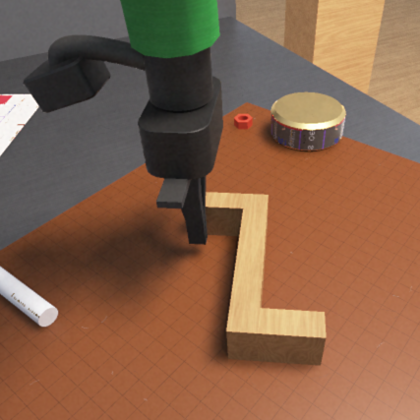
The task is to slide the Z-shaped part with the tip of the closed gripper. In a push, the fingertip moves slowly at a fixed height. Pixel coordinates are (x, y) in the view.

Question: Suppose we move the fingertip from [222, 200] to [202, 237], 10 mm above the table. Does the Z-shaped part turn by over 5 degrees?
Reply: Yes.
